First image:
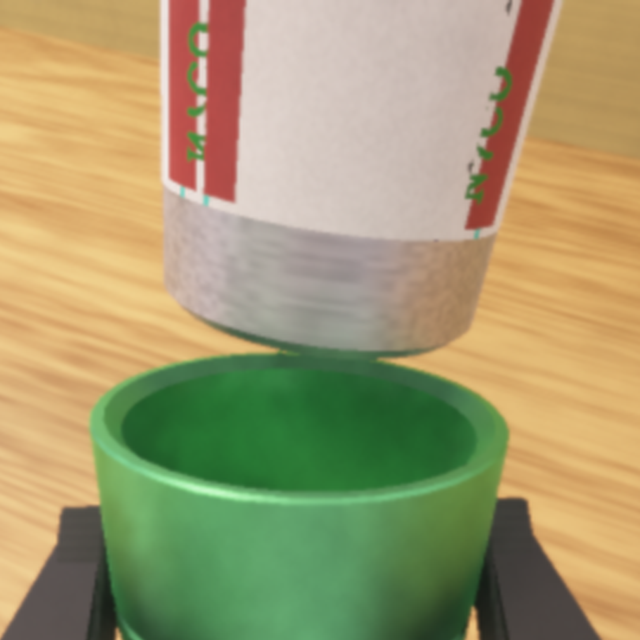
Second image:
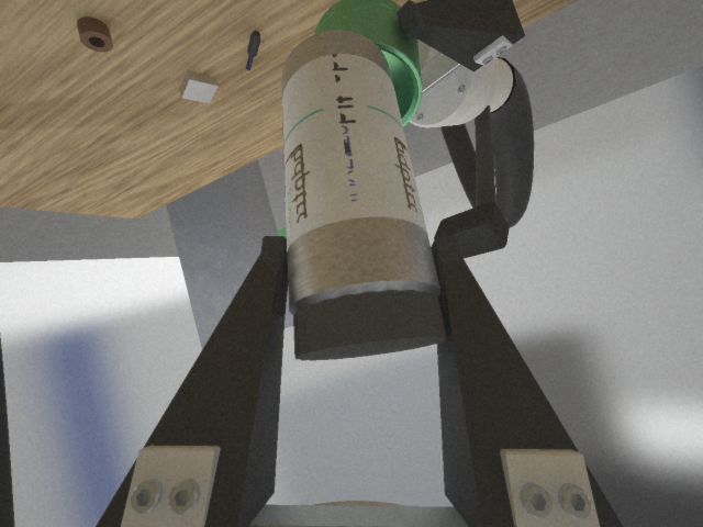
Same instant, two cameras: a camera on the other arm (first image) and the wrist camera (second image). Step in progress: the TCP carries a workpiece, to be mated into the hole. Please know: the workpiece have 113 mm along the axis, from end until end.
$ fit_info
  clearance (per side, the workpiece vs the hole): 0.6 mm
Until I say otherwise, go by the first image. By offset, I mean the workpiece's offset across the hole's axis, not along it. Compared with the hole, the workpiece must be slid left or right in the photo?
Left

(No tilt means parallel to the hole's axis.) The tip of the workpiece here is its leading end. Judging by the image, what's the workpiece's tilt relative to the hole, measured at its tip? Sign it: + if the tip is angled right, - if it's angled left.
-5.0°

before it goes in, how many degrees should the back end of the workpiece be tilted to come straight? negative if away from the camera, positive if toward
-5.1°

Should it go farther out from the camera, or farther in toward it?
Farther in toward the camera, 20.2 mm.

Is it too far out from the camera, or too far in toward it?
Too far out from the camera, 20.2 mm.

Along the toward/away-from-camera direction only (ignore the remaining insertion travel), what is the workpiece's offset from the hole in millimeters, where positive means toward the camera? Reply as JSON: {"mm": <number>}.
{"mm": -20.2}
